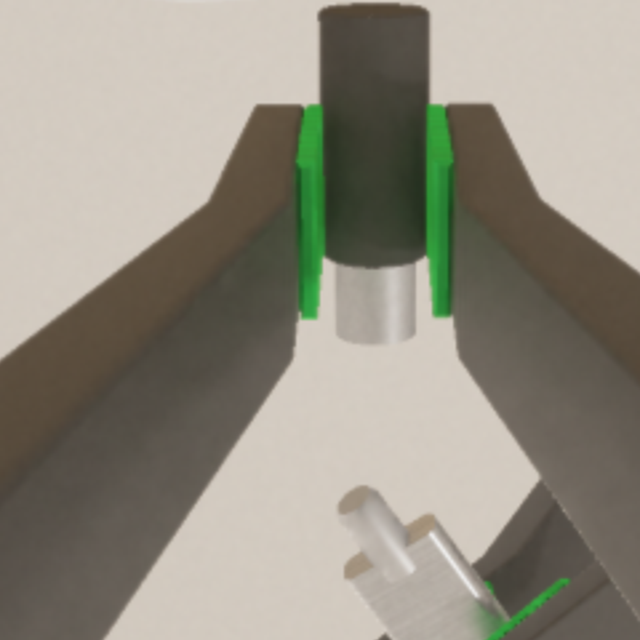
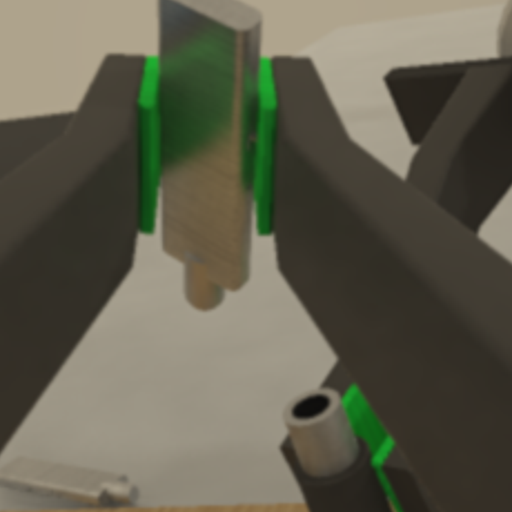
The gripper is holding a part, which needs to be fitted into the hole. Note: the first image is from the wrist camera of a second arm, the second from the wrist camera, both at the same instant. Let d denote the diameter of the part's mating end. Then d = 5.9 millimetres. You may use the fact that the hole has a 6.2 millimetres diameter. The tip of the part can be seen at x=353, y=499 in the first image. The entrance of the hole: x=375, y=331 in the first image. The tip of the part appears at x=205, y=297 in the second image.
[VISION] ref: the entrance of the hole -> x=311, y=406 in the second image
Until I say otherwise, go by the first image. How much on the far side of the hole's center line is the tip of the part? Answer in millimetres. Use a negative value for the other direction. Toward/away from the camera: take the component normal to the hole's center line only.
+9
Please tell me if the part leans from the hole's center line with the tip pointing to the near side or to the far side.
near side
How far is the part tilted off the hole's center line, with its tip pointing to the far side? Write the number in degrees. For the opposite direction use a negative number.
-8
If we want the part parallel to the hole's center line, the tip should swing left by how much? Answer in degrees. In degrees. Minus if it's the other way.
-32
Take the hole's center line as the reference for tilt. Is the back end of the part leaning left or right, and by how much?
Right, 32°
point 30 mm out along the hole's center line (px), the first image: x=377, y=581
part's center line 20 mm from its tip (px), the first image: x=440, y=614
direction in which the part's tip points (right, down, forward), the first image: [-0.53, -0.80, -0.28]
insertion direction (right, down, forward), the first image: [0.00, -0.99, -0.17]
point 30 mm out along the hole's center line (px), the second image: x=243, y=230
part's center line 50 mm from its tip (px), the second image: x=208, y=23
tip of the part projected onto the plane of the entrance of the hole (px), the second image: x=262, y=441
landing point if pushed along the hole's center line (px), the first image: x=351, y=306
